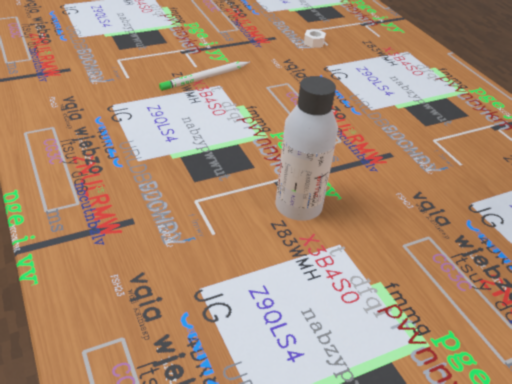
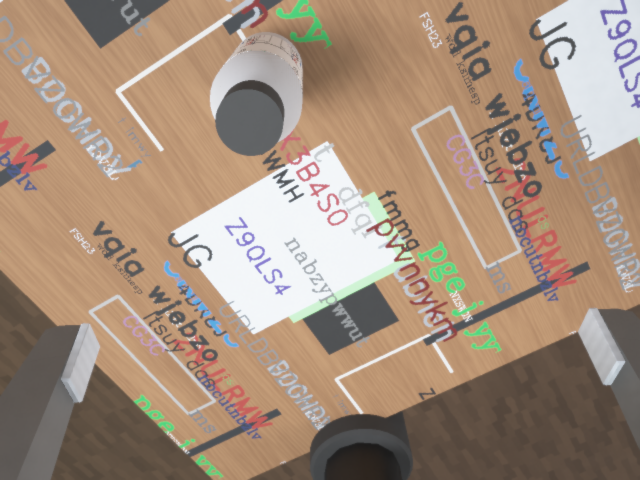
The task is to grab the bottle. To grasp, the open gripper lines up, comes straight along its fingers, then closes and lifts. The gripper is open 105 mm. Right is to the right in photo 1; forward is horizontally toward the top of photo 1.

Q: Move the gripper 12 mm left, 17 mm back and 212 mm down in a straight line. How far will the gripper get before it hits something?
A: All the way
